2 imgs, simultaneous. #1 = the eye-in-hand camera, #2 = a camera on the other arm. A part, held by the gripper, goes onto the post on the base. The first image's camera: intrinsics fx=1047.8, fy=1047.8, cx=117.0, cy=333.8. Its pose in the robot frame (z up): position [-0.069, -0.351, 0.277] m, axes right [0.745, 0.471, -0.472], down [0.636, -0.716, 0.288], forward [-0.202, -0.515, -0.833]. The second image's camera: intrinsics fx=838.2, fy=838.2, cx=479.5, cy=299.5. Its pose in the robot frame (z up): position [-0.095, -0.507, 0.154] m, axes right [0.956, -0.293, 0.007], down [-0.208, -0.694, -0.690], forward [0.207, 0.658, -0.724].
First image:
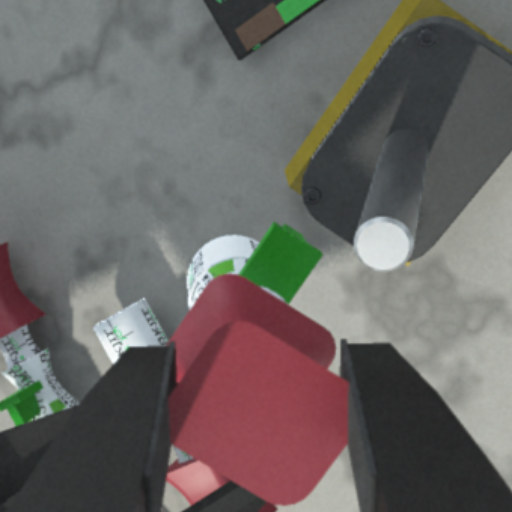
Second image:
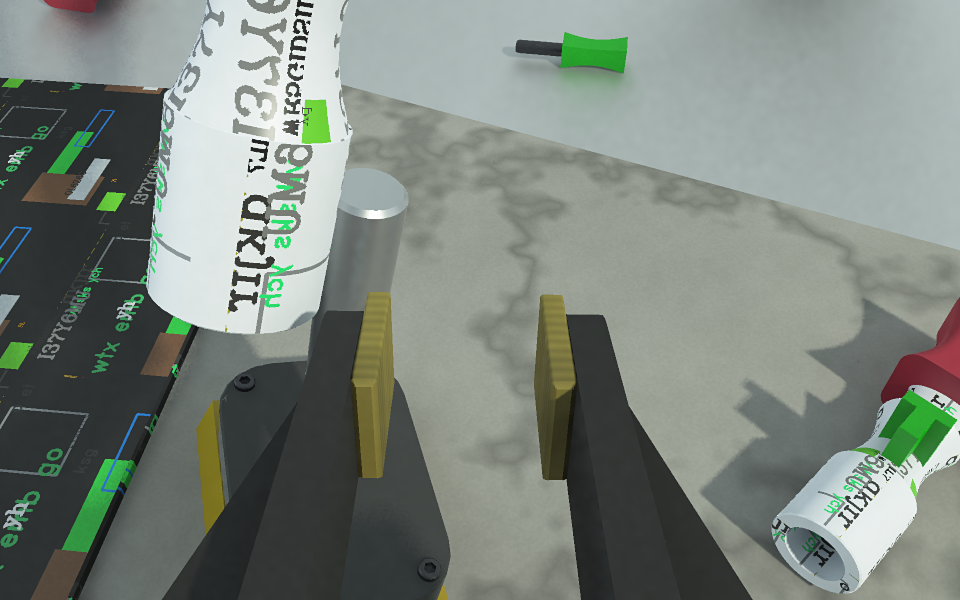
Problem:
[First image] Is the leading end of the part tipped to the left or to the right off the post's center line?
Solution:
left
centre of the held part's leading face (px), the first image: [232, 279]
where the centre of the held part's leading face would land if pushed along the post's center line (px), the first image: [235, 274]
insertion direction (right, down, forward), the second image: [-0.21, 0.72, 0.66]
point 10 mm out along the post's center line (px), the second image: [378, 125]
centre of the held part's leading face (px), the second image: [235, 293]
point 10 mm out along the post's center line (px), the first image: [378, 265]

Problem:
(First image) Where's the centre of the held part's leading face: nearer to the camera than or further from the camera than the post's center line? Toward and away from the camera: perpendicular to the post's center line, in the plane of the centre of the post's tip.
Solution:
further

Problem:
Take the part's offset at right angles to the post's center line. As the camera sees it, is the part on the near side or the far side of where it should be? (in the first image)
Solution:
the far side

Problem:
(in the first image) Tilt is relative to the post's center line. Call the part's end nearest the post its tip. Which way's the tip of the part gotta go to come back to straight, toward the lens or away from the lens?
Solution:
Toward
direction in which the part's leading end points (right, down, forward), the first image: [0.06, -0.28, 0.96]
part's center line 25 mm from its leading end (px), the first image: [239, 312]
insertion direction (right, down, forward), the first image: [0.30, -0.42, 0.86]

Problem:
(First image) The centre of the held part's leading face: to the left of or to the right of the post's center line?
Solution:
left
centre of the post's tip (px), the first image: [382, 246]
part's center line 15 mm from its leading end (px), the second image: [254, 162]
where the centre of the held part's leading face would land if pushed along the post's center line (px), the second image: [235, 310]
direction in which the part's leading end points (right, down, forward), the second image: [-0.25, 0.88, 0.41]
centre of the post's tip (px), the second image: [369, 188]
